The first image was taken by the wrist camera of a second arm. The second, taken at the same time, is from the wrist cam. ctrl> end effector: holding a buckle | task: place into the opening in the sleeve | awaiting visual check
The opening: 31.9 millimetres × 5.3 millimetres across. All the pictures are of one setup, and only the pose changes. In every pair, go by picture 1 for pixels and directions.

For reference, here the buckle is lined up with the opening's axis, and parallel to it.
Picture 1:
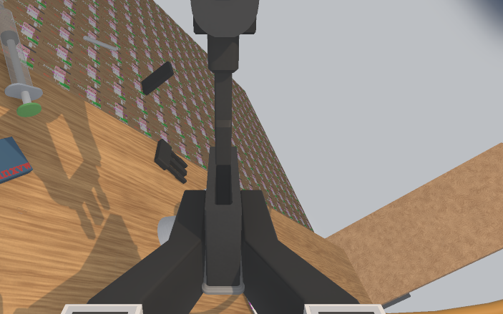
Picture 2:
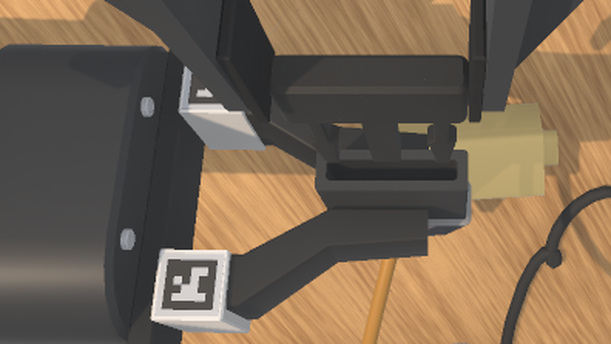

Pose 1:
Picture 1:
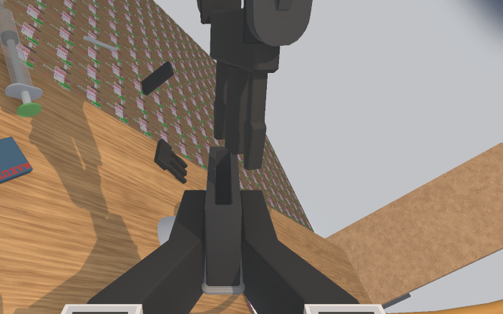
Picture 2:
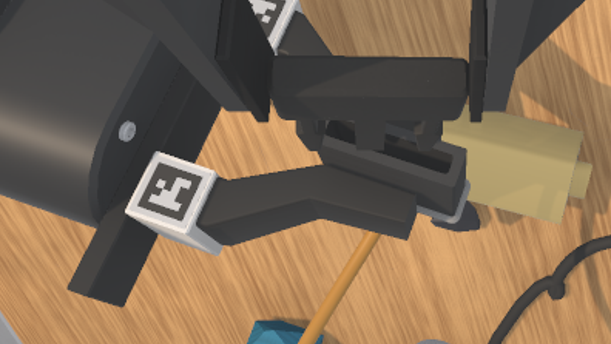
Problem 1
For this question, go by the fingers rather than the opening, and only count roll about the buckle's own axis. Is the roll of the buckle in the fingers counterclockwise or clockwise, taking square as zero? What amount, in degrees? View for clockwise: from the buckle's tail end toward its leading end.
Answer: Counterclockwise, 2°
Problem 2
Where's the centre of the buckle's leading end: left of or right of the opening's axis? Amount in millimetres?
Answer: Right, 3.7 mm
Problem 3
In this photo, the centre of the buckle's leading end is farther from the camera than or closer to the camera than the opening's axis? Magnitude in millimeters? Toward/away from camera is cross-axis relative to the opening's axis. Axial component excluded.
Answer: Closer, 2.3 mm
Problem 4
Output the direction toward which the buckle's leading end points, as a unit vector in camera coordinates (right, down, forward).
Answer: [-0.04, 0.97, 0.22]
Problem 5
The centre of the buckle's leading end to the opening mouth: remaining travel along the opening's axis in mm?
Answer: 9.7 mm

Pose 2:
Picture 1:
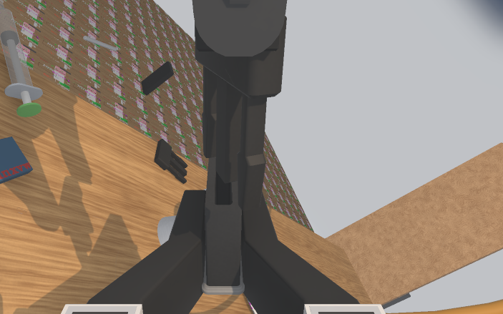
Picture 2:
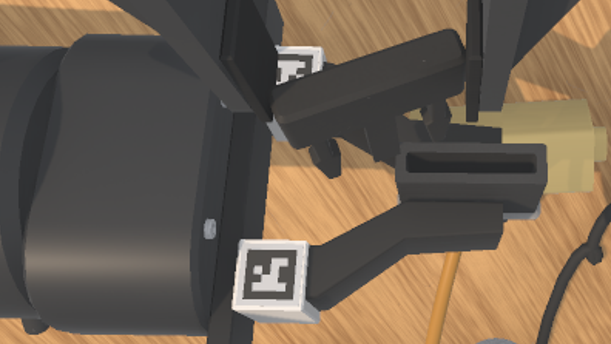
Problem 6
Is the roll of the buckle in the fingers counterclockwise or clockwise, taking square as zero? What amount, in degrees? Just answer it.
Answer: Counterclockwise, 21°
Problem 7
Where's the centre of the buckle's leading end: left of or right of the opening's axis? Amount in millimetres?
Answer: Right, 1.4 mm
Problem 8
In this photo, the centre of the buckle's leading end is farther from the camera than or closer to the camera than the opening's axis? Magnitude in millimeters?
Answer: Closer, 20.0 mm
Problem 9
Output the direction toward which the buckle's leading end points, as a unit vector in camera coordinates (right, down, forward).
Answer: [-0.02, 0.95, 0.33]
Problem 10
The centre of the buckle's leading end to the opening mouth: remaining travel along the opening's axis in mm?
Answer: 12.0 mm

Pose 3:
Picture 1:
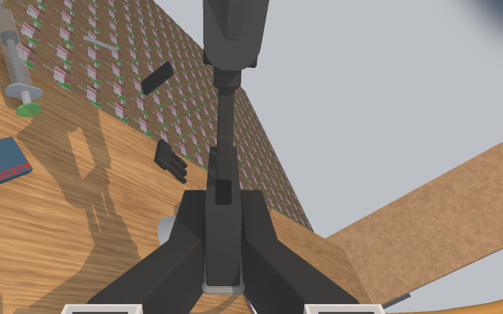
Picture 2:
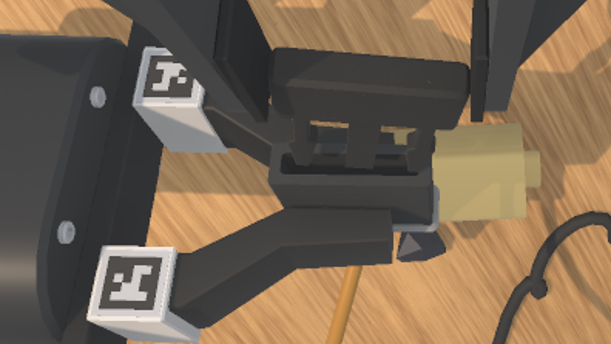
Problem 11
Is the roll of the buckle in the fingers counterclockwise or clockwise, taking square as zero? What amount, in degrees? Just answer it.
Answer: 0°
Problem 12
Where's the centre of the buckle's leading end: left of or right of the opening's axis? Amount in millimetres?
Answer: 0.0 mm
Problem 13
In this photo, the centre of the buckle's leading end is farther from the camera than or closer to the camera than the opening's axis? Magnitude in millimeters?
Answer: Farther, 2.5 mm
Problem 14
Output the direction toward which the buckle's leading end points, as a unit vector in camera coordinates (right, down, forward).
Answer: [-0.03, 0.98, 0.18]
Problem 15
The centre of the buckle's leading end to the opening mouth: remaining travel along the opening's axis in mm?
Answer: 2.9 mm
